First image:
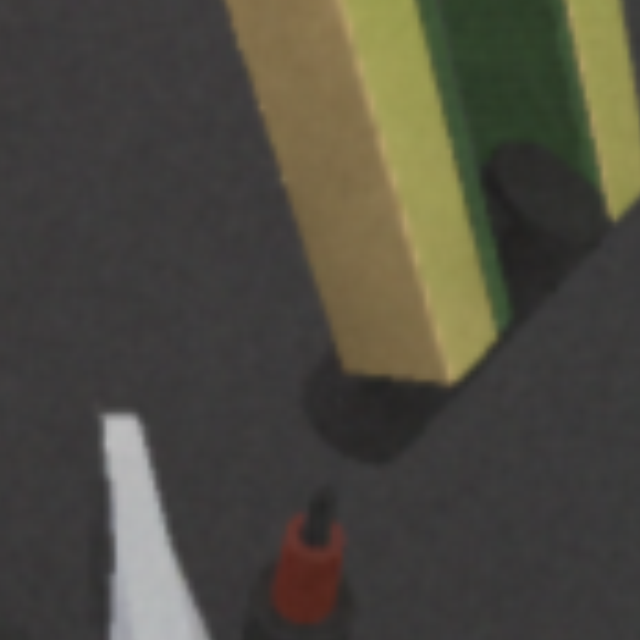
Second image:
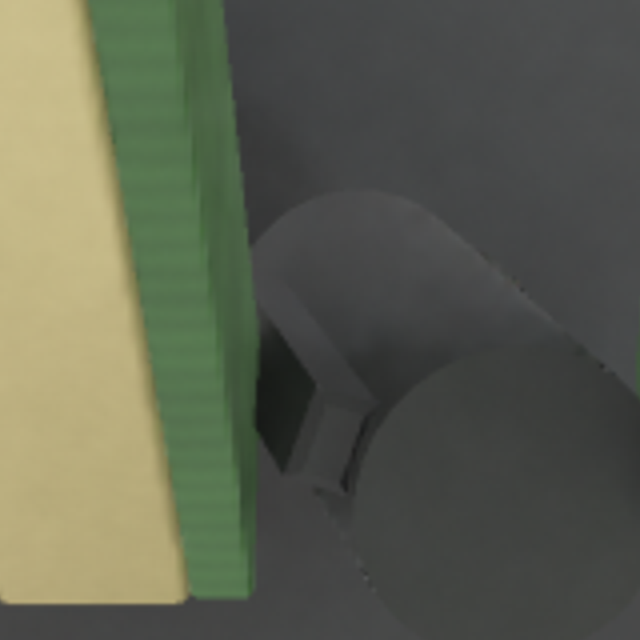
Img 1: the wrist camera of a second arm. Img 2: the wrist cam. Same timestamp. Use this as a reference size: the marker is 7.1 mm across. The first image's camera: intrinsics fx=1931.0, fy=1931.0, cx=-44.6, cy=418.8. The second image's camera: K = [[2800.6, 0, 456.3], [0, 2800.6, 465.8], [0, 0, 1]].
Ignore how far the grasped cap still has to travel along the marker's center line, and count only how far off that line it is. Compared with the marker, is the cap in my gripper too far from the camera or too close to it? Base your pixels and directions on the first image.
It's too close to the camera.

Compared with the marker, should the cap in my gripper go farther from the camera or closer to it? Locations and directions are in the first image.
It should go farther from the camera.

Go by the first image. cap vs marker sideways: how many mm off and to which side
1.2 mm, right

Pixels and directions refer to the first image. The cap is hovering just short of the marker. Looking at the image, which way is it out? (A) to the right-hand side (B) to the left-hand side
A

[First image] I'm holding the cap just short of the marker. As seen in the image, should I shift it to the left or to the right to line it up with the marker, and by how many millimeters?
To the left, 1.2 mm

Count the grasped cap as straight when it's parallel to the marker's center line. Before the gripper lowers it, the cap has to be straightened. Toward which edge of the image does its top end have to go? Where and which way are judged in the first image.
Left

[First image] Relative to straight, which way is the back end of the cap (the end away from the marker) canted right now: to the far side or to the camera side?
Far side

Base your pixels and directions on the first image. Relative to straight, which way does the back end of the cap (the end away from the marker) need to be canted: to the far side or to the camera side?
Camera side

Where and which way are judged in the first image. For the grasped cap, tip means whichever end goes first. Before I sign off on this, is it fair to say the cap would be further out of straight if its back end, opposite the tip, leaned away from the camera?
Yes
